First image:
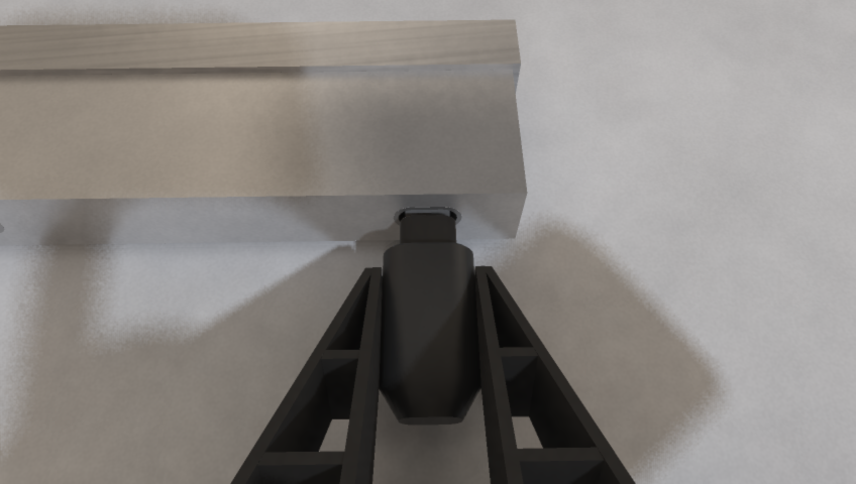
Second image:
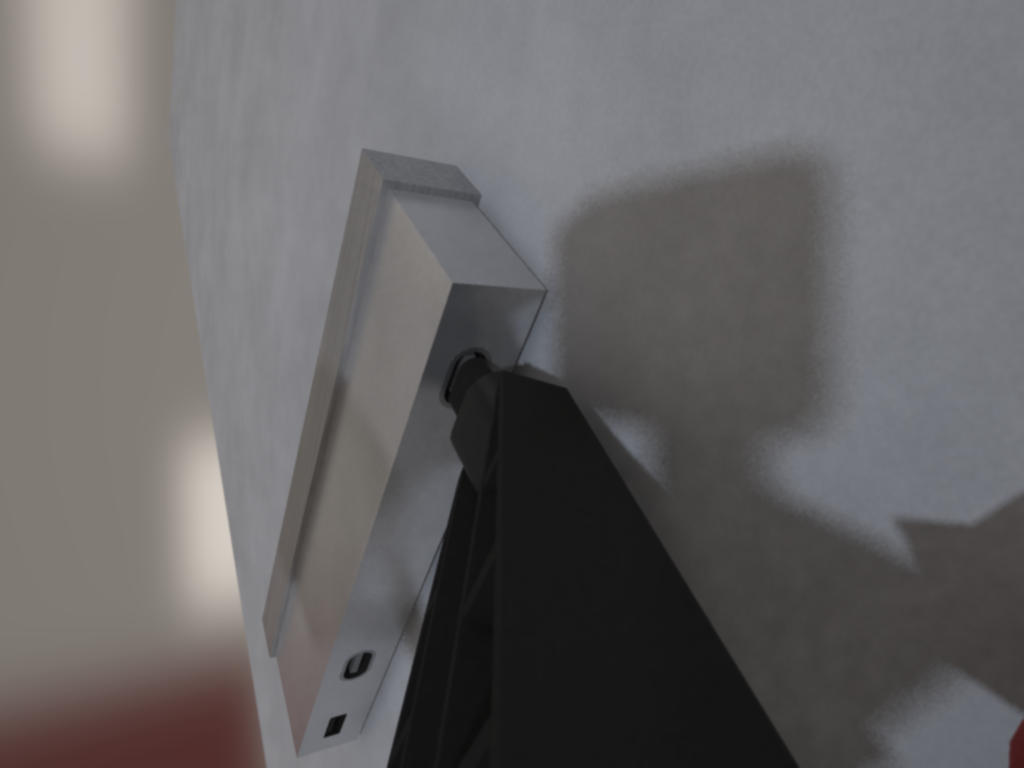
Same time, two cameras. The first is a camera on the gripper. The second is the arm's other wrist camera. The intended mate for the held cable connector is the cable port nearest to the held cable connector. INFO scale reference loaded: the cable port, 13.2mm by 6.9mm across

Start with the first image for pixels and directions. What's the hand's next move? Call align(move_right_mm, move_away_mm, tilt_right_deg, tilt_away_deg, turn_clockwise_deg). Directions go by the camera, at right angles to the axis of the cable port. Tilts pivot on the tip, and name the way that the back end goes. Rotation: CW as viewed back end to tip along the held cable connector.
align(0.0, 0.0, 0, 0, 0)
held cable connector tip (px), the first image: (427, 221)
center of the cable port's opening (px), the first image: (427, 217)
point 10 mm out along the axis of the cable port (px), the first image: (428, 257)
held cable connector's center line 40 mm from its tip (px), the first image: (430, 404)
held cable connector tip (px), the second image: (467, 382)
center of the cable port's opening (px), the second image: (465, 378)
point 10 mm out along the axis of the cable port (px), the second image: (485, 413)
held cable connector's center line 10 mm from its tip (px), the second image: (488, 416)
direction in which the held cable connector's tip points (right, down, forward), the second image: [-0.42, -0.63, 0.65]
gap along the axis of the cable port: 1.0 mm
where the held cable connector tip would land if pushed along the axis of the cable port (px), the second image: (465, 378)
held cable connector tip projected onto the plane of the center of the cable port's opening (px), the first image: (427, 217)
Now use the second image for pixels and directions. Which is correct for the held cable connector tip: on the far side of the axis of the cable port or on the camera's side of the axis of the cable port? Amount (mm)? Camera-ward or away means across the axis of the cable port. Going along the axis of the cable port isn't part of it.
0.0 mm
